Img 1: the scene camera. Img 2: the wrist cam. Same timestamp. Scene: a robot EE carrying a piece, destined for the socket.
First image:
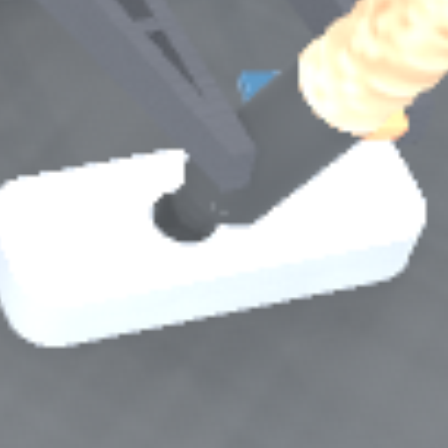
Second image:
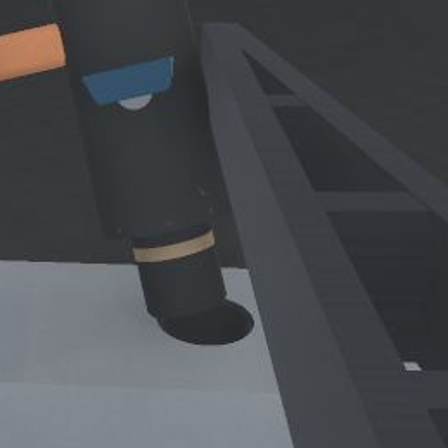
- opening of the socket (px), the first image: (184, 216)
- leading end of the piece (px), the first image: (197, 207)
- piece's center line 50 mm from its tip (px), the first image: (371, 63)
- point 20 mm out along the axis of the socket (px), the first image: (208, 139)
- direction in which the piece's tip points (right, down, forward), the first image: [-0.33, 0.40, 0.85]
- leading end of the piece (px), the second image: (187, 305)
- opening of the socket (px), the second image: (205, 319)
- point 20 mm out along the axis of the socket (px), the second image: (208, 152)
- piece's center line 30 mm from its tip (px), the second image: (128, 47)
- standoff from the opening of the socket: 1.7 mm
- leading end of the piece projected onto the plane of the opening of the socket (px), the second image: (187, 319)
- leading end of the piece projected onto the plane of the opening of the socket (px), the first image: (195, 213)

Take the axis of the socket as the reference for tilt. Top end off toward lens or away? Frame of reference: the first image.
toward

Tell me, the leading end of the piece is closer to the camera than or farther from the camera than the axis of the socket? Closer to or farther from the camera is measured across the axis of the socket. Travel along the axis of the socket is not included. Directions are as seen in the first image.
farther

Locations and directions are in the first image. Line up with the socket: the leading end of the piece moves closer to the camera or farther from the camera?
closer

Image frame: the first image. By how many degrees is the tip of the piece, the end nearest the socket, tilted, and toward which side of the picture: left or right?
20° to the left

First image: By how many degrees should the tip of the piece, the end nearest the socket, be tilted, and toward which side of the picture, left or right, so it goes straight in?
20° to the right

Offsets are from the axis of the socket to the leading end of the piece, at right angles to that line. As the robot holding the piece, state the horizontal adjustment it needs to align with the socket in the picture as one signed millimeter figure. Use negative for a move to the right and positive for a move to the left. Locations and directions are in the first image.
+1.5 mm

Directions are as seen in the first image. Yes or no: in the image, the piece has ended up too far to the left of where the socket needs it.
No
